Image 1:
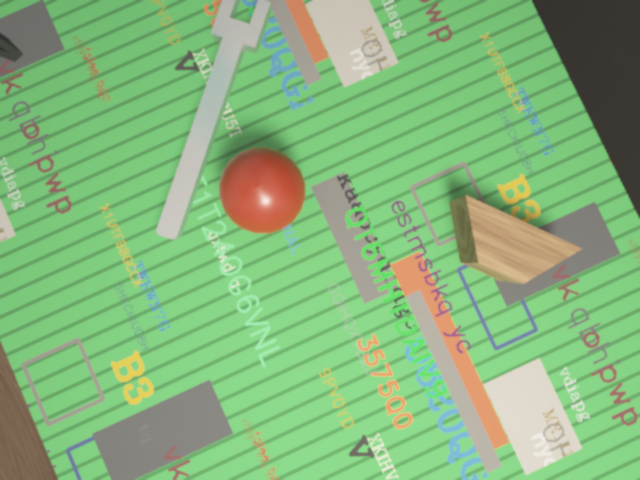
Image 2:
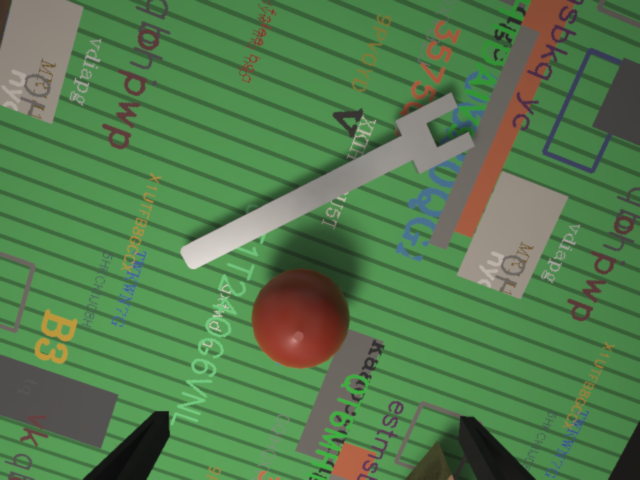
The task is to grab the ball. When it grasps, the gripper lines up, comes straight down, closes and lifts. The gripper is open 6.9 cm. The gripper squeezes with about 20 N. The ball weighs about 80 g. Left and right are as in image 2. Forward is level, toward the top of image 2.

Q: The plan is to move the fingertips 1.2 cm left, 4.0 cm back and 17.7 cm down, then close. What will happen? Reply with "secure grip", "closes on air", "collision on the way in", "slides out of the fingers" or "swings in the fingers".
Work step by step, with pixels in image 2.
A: Open fingertips: [244, 323] and [353, 325]
Their height above the table: 3.9 cm
Way in: clear.
The fingers overlap it by 2.4 cm from their tips.
Width at the pads: 6.0 cm
Once gripped, the pads press on it about 10° from head-on.
Weight: about 80 g
Center of mass: [300, 317], 0.2 cm horizontally from the middle of where it's gripped
The pads can hold that.
Answer: secure grip
